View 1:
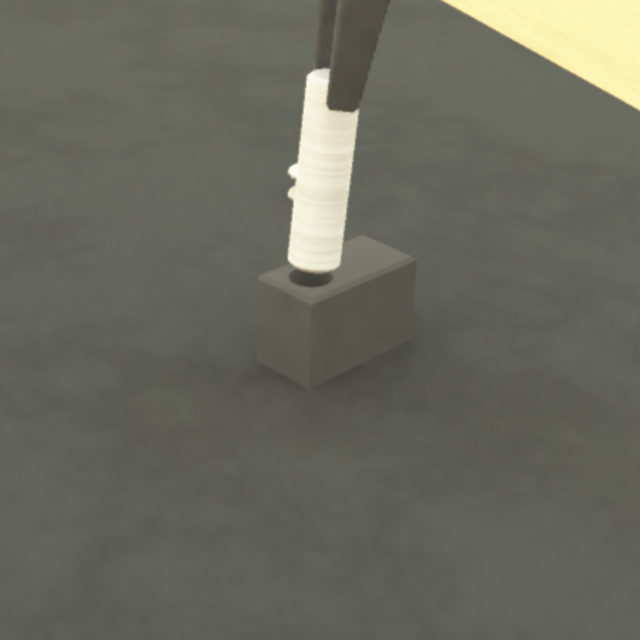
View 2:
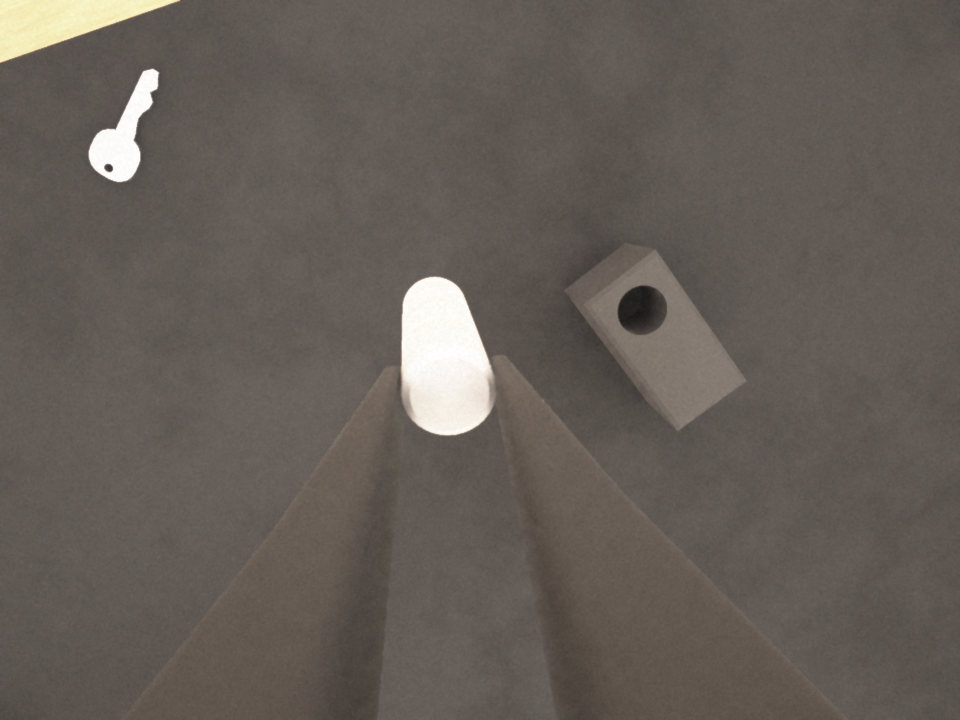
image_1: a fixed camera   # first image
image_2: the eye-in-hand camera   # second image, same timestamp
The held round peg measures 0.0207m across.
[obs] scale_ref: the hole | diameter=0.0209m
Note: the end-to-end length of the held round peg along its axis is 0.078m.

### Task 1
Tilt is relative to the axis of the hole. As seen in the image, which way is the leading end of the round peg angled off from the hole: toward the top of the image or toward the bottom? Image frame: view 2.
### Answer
top
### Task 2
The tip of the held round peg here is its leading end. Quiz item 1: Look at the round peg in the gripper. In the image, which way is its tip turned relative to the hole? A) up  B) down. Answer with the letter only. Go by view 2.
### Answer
A
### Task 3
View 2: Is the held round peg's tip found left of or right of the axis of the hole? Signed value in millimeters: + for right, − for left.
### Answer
-85.1
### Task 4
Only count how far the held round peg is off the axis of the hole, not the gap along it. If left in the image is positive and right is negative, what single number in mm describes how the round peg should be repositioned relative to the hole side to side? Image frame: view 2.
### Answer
-85.1 mm
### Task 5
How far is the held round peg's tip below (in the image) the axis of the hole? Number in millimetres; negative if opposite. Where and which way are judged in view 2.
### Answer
-9.9
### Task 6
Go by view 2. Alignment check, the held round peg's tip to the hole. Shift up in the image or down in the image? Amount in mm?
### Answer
Down, 9.9 mm
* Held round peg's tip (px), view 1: [313, 264]
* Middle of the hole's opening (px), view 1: [310, 277]
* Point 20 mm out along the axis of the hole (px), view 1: [312, 238]
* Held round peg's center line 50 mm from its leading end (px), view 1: [327, 144]
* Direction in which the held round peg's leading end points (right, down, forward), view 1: [-0.14, 0.91, 0.40]
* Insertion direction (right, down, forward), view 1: [-0.07, 0.88, 0.47]
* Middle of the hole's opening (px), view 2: [642, 310]
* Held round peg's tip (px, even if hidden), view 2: [434, 307]
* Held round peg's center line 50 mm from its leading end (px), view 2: [442, 354]
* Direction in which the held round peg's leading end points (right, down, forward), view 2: [-0.11, -0.32, 0.94]
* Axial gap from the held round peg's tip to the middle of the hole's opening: 48.2 mm
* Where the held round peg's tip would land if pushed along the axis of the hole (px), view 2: [436, 288]
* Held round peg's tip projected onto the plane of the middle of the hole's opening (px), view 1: [310, 369]
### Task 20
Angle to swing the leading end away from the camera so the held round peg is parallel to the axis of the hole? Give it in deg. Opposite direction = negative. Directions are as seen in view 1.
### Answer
4
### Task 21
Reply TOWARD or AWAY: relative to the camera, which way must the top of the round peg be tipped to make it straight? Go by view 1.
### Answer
TOWARD
